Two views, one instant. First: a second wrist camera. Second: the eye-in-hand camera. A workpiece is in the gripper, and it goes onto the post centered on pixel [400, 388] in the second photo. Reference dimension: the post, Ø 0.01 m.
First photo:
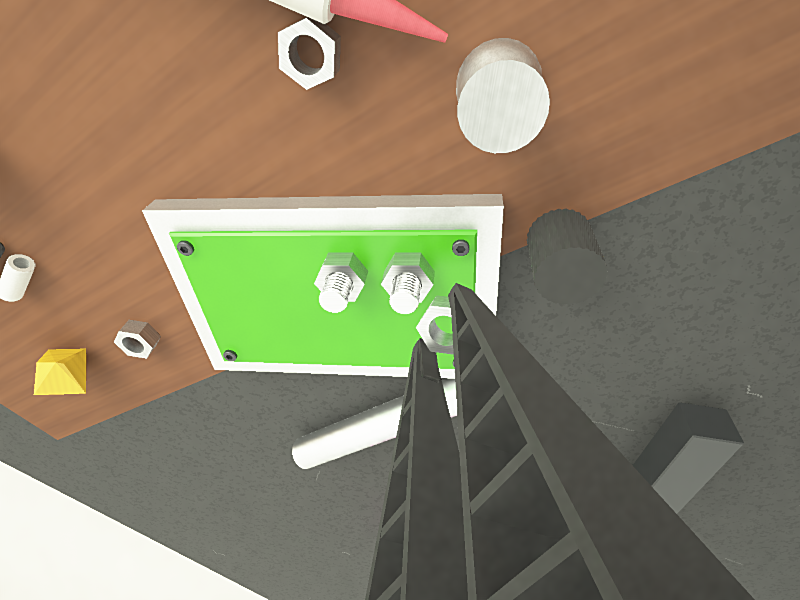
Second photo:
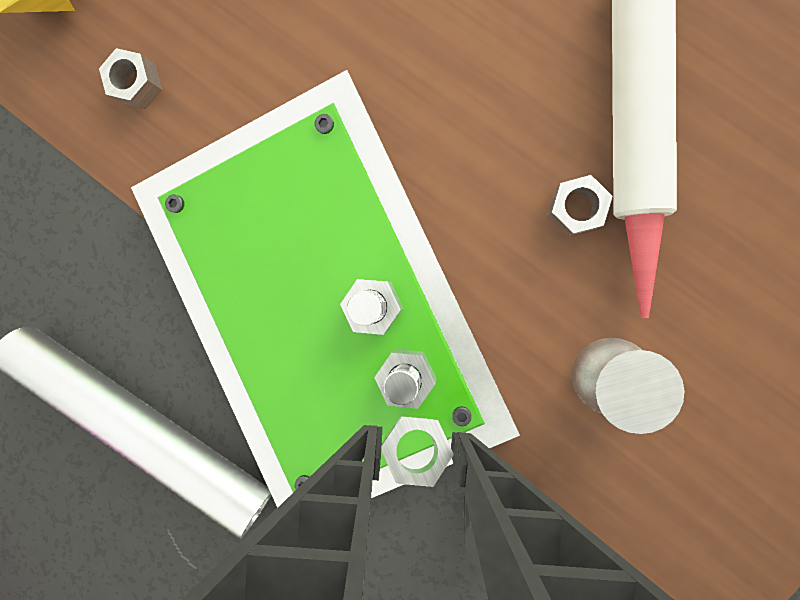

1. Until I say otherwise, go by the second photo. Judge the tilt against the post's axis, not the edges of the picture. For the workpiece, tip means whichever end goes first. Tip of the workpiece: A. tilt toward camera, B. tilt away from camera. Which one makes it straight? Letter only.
A
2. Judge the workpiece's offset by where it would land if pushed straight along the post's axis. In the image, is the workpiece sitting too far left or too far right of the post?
Right
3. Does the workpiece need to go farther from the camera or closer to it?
Closer to the camera, by 12.8 mm.
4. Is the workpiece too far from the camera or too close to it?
Too far from the camera, by 12.8 mm.
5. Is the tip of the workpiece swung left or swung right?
It's swung left.
